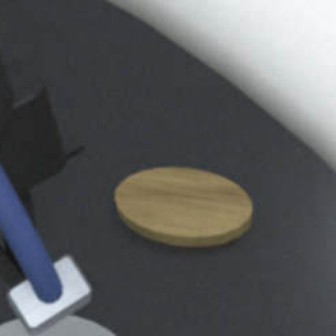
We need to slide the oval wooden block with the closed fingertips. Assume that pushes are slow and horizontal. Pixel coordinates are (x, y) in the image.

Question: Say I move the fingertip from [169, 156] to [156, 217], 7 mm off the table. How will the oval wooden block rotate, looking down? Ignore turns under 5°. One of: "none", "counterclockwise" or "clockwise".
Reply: counterclockwise
